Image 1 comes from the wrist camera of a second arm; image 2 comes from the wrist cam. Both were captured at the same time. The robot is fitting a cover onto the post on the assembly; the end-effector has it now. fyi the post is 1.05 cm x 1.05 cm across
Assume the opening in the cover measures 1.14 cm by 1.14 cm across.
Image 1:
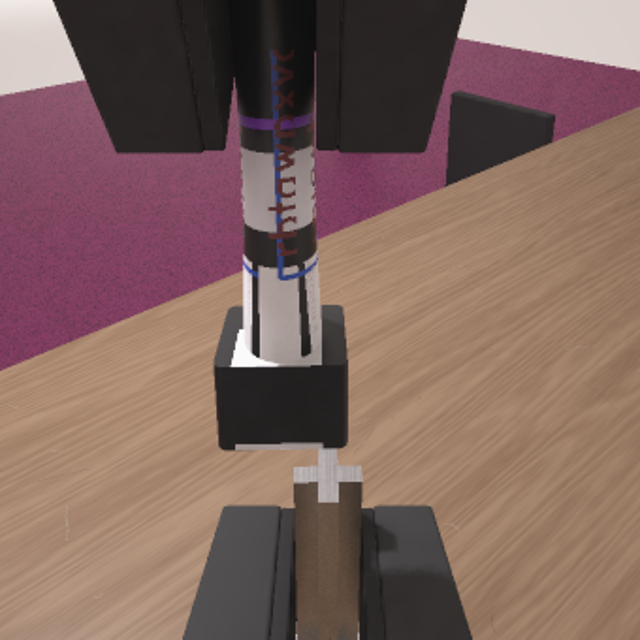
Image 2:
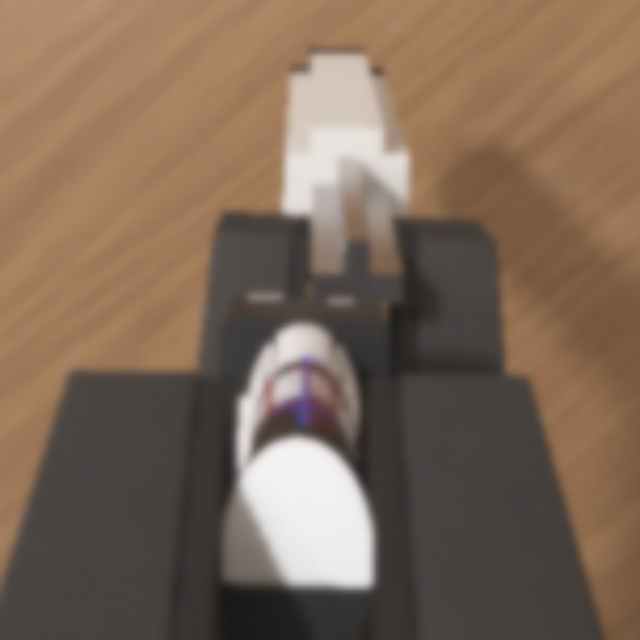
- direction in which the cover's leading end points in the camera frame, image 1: [0.01, 0.96, 0.28]
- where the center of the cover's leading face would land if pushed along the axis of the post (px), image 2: (305, 331)
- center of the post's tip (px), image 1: (327, 474)
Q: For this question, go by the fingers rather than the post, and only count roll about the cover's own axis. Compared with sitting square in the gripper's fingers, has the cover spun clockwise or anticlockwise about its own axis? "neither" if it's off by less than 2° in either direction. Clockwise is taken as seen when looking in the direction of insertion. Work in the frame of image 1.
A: neither
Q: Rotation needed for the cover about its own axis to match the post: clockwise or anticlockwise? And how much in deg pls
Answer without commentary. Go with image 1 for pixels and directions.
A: 0.0°
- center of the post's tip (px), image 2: (357, 287)
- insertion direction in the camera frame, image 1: [0.00, 0.91, 0.40]
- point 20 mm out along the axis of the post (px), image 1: (328, 370)
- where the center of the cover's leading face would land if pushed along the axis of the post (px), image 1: (288, 500)
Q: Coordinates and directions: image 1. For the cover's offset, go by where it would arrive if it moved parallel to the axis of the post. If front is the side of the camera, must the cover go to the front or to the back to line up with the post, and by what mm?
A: To the back, 4.8 mm.
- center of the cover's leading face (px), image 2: (304, 384)
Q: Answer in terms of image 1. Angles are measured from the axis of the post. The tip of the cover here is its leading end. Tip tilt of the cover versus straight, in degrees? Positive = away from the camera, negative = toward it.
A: -7.7°
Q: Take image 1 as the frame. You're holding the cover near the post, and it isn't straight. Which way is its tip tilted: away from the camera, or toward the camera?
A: toward
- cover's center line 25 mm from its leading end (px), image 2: (301, 445)
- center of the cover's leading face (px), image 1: (285, 412)
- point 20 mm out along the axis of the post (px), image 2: (363, 345)
